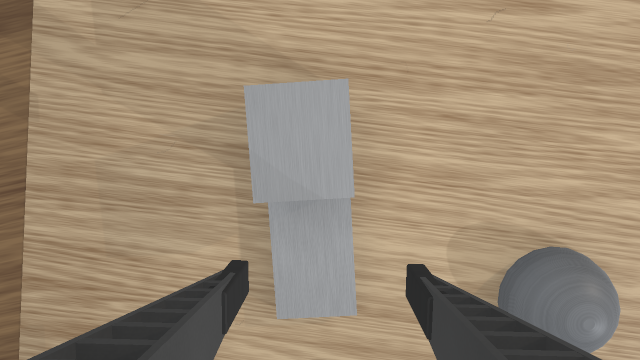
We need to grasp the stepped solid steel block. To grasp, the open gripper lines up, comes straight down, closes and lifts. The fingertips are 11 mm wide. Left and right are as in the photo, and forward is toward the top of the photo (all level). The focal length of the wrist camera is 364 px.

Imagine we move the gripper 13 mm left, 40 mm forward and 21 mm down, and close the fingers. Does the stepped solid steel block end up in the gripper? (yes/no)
yes
